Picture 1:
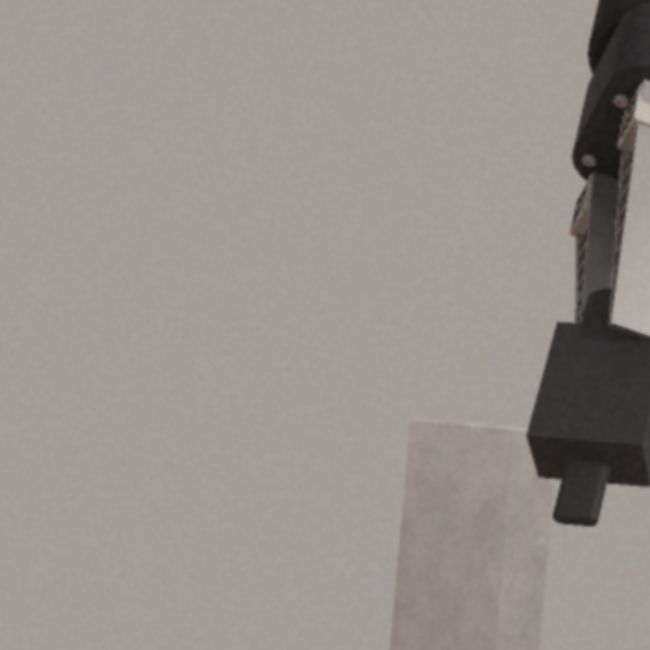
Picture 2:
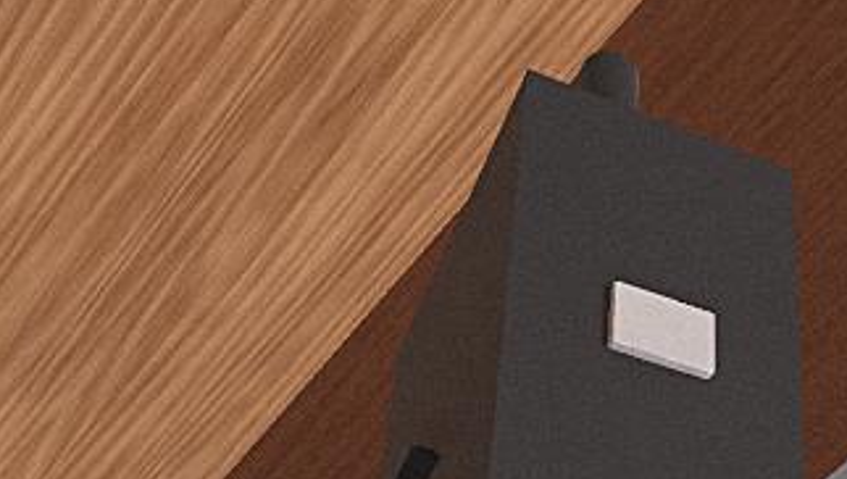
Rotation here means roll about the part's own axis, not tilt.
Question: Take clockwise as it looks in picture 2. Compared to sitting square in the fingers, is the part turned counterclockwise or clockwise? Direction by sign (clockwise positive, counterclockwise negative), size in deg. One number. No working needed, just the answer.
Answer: 27
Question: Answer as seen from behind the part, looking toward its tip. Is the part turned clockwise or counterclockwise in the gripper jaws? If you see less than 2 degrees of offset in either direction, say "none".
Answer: Clockwise
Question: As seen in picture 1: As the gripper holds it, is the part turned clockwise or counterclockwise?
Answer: Counterclockwise
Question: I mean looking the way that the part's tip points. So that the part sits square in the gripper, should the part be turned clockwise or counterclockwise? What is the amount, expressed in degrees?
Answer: Counterclockwise, 27 degrees
